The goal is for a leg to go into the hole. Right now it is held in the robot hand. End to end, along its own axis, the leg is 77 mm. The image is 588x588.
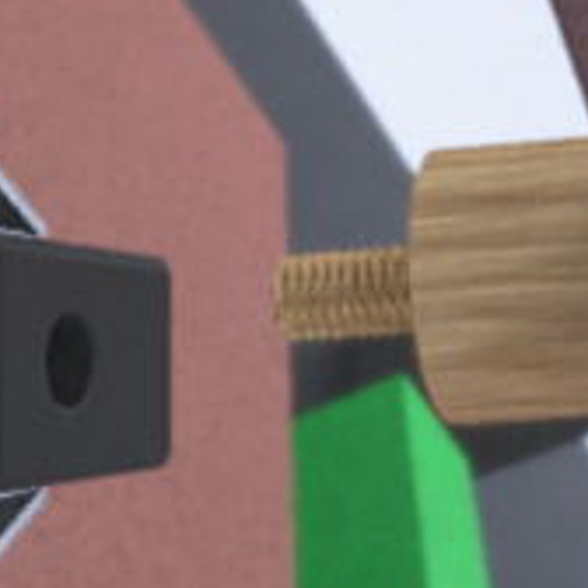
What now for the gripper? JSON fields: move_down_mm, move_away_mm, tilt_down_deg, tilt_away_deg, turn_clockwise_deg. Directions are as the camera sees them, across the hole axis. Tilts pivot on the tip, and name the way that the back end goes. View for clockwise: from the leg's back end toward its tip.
{"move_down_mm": 5.5, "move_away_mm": -9.5, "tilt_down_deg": 3, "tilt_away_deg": -1, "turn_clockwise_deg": 0}
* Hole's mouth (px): (73, 361)
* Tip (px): (287, 299)
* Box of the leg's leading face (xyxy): [272, 257, 301, 340]
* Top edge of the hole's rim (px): (72, 313)
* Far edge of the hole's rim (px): (95, 360)
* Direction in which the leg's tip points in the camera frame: [-0.86, 0.05, 0.51]

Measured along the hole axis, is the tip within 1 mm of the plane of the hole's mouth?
No
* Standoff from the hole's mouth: 17.4 mm
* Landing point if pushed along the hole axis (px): (119, 303)
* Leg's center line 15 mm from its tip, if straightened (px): (453, 294)
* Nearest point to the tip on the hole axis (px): (249, 361)
